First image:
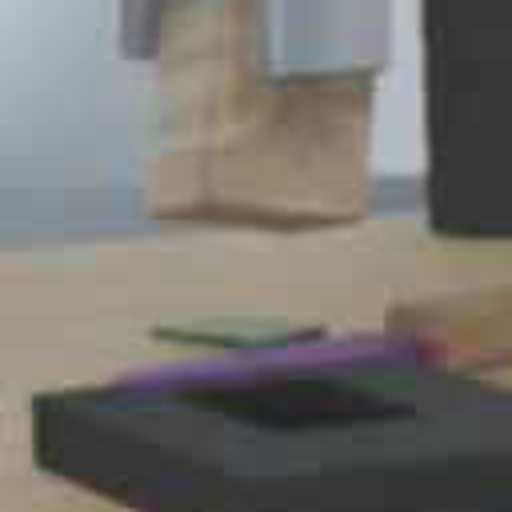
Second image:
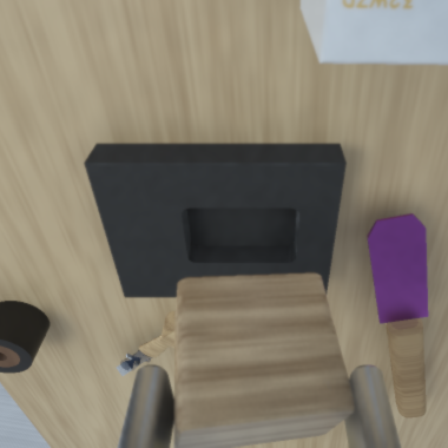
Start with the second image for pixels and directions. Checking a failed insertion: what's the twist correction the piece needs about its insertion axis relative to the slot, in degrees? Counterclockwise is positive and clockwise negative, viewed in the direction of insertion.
9.7°
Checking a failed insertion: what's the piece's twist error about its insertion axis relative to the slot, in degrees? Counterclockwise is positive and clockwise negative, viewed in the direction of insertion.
-9.7°
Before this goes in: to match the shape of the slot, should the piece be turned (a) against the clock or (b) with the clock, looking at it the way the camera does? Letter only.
a
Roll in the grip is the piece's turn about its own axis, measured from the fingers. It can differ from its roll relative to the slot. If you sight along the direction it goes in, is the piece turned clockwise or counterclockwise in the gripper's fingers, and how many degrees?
Clockwise, 10.5 degrees
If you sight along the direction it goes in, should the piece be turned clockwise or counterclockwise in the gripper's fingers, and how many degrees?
Counterclockwise, 10.5 degrees
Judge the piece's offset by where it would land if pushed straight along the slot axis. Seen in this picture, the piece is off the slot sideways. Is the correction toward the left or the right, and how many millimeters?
Toward the left, 2.4 mm
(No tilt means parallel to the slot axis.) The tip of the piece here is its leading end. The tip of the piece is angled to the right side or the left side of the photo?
It is angled to the left side.
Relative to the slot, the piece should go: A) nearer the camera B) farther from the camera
B
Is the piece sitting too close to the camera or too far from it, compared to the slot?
Too close
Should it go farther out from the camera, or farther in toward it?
Farther out from the camera, 5.9 mm.
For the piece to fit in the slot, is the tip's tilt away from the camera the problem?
No
